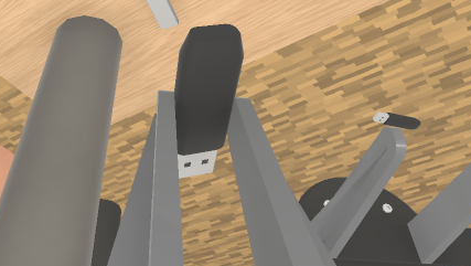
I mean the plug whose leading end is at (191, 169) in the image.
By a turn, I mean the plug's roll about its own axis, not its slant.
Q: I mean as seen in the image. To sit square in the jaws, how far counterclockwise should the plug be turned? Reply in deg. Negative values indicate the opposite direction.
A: -18

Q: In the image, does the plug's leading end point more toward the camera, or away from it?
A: Away

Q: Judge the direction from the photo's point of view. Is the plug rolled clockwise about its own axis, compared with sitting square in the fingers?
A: No
